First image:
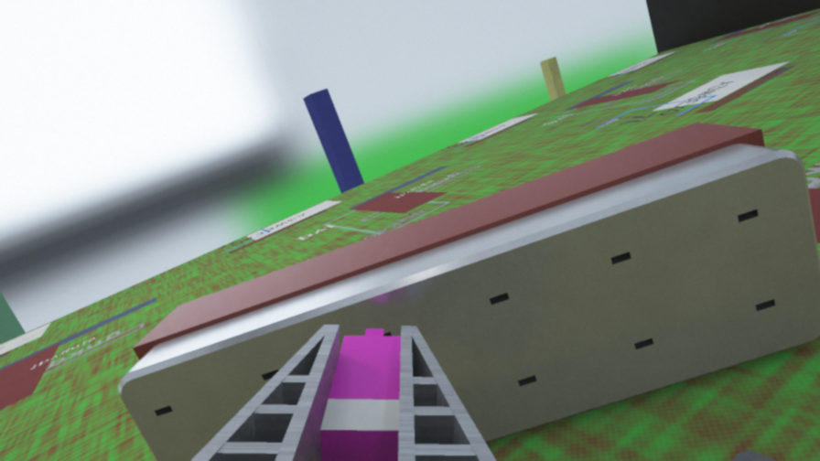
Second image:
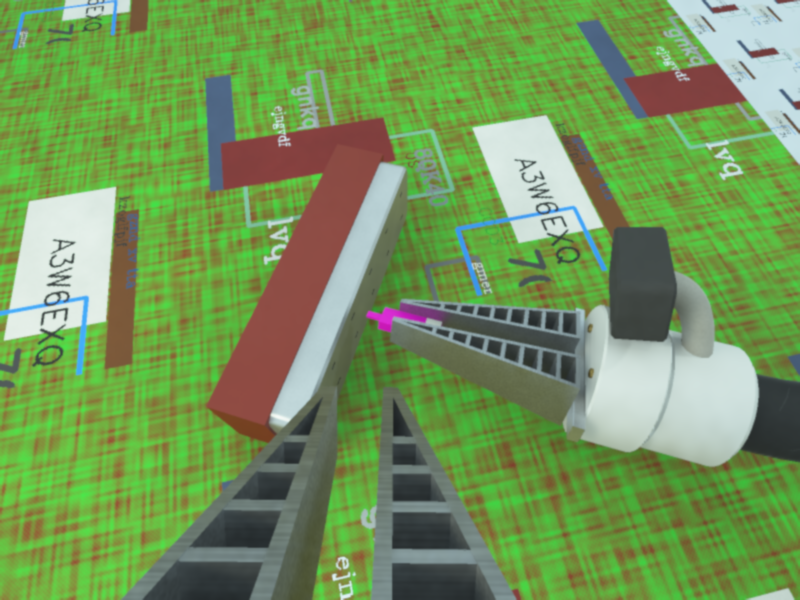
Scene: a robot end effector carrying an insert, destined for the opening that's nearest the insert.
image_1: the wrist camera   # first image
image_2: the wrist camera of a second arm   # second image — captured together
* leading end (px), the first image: (375, 331)
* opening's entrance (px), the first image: (382, 337)
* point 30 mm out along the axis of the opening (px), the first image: (375, 402)
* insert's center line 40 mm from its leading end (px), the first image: (361, 434)
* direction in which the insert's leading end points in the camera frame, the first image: [-0.01, -0.26, 0.96]
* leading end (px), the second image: (367, 314)
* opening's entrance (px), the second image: (353, 316)
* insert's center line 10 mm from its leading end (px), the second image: (383, 318)
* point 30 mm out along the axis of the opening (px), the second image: (401, 329)
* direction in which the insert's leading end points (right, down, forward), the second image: [-0.96, -0.25, 0.15]
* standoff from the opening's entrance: 9 mm
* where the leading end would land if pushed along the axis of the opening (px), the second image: (352, 310)
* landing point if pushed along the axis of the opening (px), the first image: (377, 315)
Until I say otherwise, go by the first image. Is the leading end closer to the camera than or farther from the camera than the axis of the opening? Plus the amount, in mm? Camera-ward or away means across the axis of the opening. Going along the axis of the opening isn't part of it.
closer, 6 mm
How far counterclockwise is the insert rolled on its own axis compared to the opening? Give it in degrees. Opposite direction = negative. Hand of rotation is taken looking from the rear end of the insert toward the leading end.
-21.1
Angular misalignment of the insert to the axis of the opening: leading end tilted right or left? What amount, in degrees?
left, 0.4 degrees
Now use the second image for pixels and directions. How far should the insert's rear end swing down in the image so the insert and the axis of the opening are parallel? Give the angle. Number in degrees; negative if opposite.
0.4
